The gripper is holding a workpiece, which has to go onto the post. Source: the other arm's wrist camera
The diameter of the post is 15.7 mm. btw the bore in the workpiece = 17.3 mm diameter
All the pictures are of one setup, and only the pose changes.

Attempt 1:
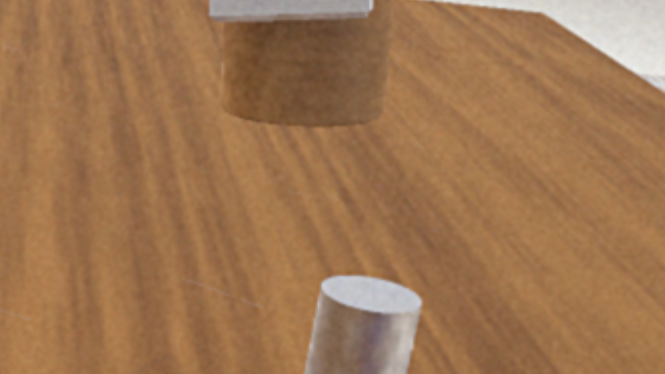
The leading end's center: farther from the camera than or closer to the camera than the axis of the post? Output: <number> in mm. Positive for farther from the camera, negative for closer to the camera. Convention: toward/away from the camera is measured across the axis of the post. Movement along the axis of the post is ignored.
+1.4
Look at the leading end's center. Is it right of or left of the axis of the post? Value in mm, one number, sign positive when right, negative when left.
-15.7
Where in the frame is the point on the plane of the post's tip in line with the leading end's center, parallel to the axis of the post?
(272, 273)

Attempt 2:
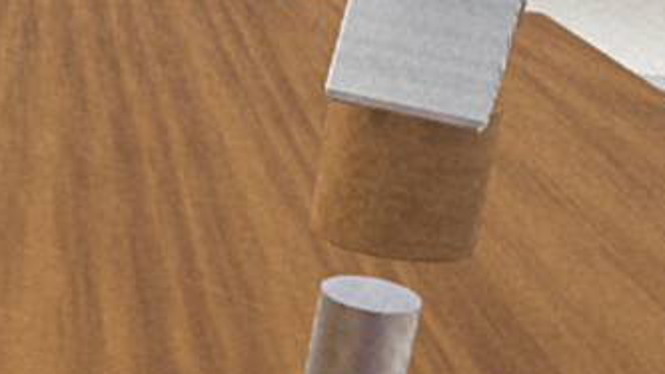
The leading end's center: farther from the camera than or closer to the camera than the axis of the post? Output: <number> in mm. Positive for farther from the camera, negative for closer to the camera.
-6.3
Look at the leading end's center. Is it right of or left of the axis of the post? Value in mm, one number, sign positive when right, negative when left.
+1.4
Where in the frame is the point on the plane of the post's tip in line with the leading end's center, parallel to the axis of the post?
(377, 308)

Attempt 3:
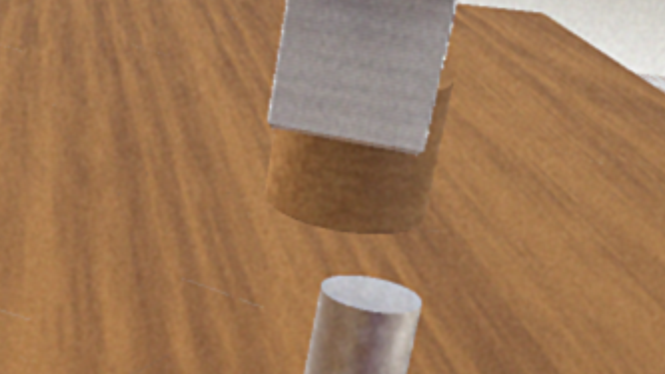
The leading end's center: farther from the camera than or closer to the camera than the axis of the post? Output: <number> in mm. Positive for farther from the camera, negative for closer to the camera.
+0.7
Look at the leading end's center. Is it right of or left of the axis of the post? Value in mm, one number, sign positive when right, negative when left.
-6.7
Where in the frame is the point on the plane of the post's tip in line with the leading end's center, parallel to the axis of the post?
(329, 284)

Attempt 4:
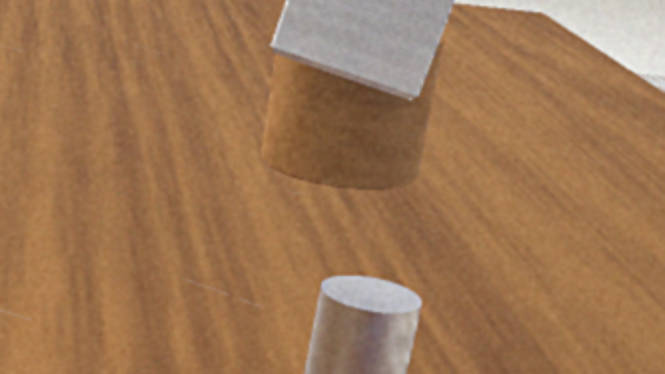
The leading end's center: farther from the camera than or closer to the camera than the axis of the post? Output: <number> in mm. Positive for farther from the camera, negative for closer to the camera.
+8.0
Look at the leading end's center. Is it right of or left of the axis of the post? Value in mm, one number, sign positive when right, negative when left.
-8.7
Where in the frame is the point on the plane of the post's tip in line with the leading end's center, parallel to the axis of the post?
(319, 268)

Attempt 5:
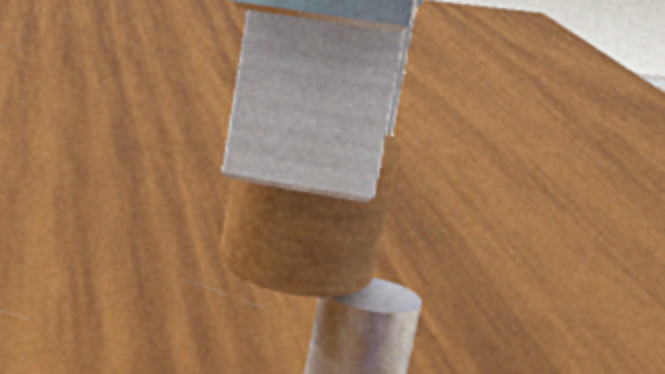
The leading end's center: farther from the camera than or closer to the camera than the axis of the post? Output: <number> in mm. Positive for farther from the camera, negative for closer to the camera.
+4.5
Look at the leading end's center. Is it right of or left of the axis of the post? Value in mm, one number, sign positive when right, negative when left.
-12.4
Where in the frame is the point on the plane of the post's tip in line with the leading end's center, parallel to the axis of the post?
(294, 270)

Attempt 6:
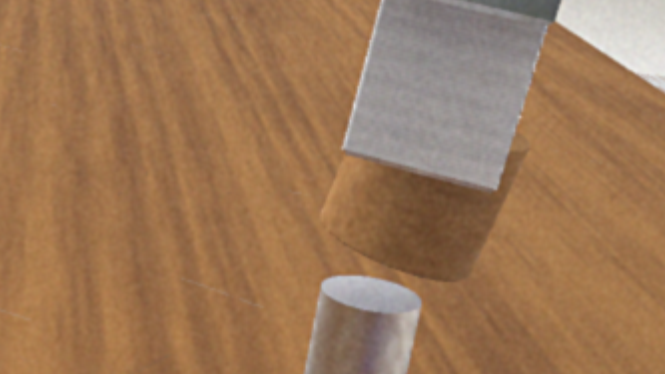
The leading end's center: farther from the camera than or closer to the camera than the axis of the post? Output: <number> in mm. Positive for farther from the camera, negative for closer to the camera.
+1.3
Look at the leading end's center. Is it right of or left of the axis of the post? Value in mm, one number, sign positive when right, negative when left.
+2.0
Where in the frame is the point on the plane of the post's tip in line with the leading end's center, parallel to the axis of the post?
(384, 293)

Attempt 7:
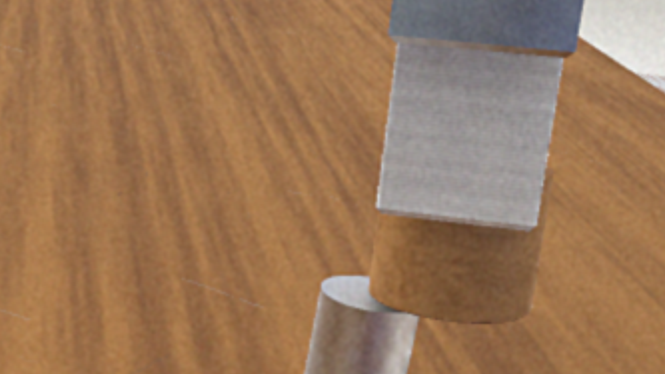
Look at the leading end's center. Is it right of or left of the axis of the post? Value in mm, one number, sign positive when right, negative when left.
+11.7
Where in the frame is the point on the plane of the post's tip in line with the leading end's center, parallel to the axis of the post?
(446, 308)

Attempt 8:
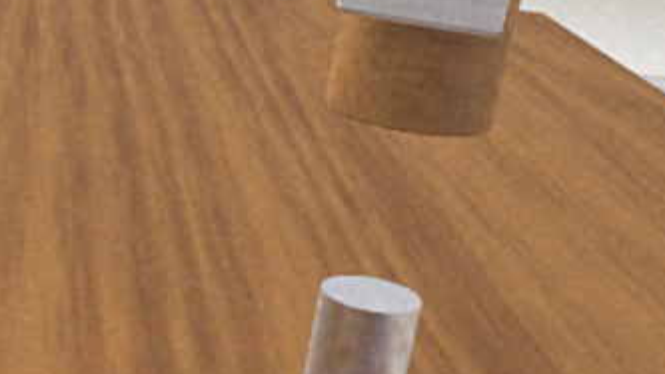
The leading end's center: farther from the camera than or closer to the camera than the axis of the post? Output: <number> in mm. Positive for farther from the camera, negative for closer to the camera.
0.0
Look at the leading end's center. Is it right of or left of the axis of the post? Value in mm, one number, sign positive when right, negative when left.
0.0
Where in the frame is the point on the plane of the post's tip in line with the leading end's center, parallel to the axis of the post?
(371, 293)
